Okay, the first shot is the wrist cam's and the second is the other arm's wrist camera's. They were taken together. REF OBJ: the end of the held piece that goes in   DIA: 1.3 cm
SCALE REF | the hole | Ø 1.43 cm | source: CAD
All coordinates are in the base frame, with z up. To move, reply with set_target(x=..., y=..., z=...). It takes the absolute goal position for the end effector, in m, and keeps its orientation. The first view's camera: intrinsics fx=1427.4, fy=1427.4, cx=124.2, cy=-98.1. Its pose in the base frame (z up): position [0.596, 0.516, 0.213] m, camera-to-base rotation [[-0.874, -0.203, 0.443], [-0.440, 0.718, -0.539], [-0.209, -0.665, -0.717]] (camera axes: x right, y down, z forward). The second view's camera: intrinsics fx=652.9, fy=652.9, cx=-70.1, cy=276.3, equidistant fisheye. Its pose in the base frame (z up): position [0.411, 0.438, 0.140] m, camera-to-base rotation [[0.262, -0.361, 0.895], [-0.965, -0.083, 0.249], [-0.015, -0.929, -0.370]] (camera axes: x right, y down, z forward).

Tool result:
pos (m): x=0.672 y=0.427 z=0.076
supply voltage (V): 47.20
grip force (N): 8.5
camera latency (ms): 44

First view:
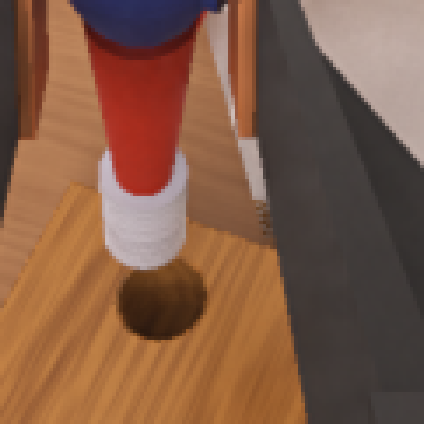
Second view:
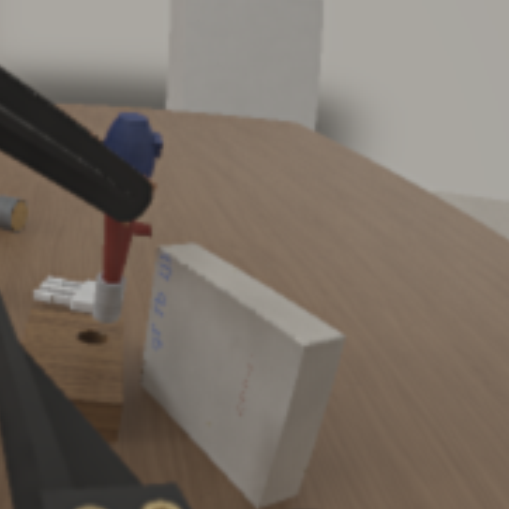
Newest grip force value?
8.5 N
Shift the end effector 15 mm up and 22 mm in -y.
set_target(x=0.672, y=0.405, z=0.091)
